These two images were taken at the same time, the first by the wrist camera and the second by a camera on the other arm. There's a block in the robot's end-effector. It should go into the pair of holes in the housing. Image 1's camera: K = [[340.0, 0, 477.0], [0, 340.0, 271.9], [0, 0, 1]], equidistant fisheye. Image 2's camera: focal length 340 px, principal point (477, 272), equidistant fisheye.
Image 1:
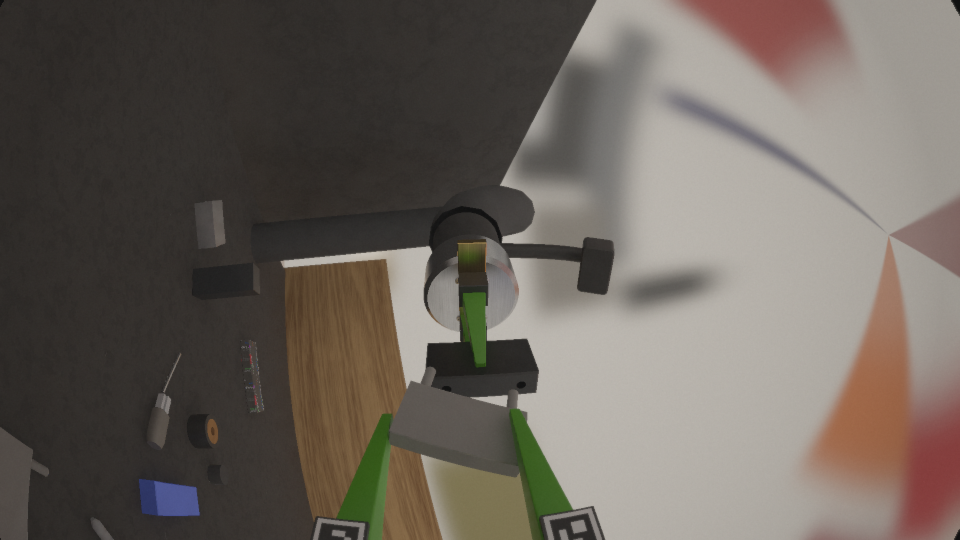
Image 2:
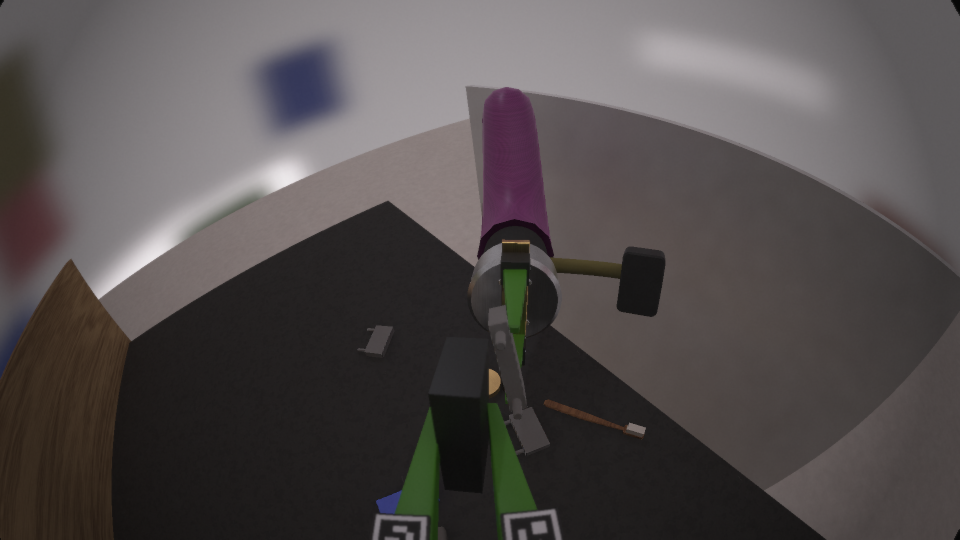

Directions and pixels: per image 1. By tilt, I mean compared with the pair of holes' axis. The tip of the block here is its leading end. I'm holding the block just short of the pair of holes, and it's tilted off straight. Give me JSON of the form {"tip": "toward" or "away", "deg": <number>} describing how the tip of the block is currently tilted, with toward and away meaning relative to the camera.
{"tip": "toward", "deg": 2}
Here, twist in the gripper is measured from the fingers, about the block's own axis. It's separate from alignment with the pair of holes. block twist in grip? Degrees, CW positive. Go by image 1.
+13°
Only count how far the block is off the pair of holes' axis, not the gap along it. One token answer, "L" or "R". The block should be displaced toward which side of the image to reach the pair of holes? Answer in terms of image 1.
R
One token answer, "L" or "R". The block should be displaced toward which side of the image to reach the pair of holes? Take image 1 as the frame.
R
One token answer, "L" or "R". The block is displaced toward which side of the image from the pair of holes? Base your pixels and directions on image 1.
L
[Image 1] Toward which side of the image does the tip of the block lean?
Right
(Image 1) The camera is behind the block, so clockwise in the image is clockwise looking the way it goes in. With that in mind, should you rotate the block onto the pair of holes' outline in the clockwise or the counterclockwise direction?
Rotate it in the counterclockwise direction.
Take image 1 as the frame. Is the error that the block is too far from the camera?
No
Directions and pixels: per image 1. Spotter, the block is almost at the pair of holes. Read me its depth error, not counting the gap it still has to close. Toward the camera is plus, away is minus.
+17.8 mm
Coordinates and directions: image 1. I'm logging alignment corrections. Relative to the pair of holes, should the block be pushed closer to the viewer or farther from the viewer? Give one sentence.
It should be pushed farther from the viewer.
